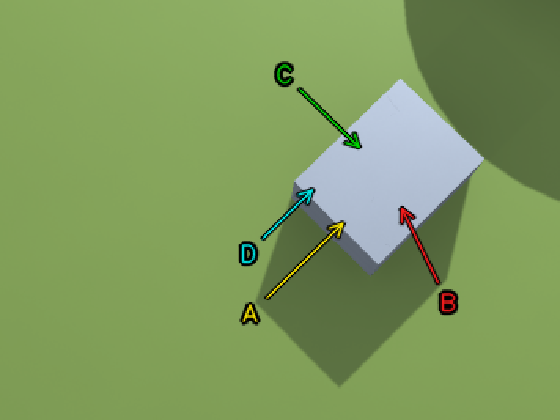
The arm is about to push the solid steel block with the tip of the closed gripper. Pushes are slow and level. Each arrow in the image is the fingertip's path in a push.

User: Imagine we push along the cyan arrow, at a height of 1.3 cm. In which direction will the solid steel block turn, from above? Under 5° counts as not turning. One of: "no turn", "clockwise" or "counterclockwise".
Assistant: clockwise
